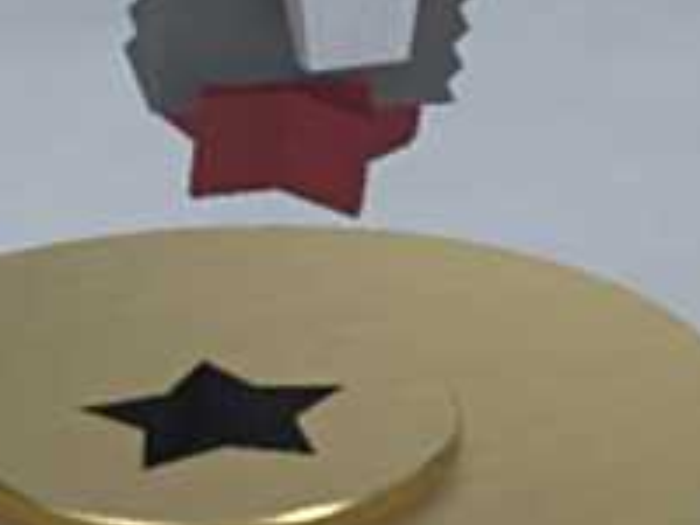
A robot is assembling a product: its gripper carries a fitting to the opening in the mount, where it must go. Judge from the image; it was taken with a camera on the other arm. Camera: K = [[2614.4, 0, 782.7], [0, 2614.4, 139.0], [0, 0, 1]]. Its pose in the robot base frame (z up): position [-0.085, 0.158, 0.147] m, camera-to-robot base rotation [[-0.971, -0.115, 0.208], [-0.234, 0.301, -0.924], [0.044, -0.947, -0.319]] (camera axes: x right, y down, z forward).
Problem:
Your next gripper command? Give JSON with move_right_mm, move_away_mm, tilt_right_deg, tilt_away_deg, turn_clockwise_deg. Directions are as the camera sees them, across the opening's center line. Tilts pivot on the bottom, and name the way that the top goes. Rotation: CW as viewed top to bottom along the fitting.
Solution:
{"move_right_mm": -7.2, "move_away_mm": -3.9, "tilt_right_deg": -7, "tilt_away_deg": 13, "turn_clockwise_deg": -10}

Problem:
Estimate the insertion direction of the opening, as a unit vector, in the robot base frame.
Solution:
[0.00, 0.00, -1.00]

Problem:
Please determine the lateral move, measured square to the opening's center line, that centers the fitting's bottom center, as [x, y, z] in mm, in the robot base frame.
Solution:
[4.9, 6.6, 0.0]

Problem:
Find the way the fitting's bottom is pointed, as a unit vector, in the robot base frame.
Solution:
[0.21, -0.15, -0.97]

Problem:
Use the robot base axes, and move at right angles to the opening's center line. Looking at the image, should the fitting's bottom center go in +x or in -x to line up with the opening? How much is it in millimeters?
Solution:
+x, 4.9 mm
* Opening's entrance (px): [217, 414]
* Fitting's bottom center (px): [281, 151]
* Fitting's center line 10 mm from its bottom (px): [292, 69]
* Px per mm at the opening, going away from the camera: 3.9
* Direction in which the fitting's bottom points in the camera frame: [-0.21, 0.84, 0.49]
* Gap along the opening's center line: 28.3 mm
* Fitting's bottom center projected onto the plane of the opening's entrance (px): [285, 396]
